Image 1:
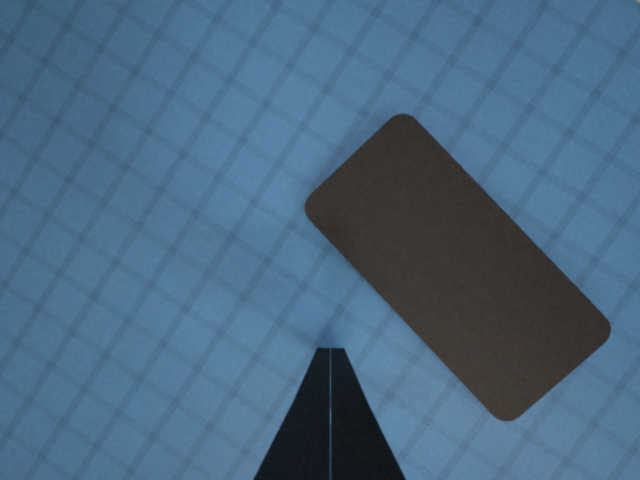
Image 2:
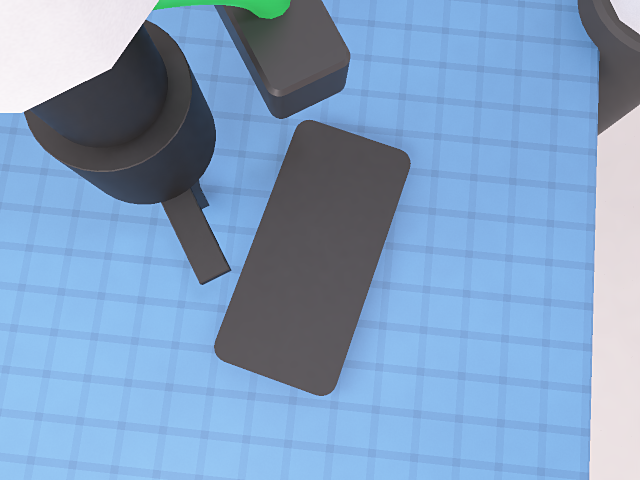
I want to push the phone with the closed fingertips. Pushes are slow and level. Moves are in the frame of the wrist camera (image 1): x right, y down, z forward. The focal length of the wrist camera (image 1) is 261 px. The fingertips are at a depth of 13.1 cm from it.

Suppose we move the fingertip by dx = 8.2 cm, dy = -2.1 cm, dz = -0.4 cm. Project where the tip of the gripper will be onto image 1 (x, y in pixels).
[499, 314]

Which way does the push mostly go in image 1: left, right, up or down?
right

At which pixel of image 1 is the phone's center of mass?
[450, 266]

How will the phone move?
It slides, and turns counterclockwise by about 30° (seen from above).
